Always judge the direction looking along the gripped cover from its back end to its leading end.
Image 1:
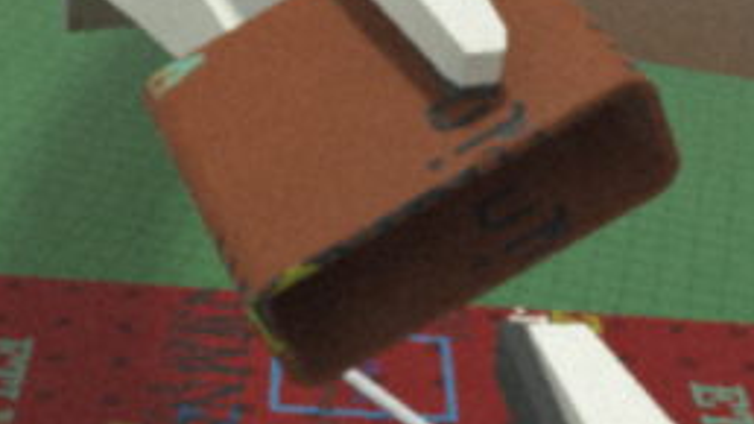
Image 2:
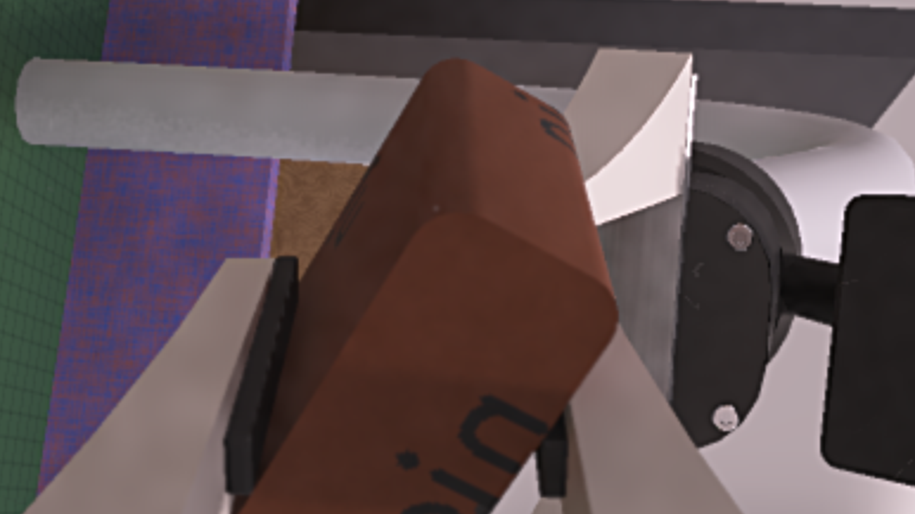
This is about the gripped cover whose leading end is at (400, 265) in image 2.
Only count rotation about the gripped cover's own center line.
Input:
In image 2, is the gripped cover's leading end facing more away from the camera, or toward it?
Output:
Away
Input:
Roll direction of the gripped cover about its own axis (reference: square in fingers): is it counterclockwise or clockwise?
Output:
Clockwise
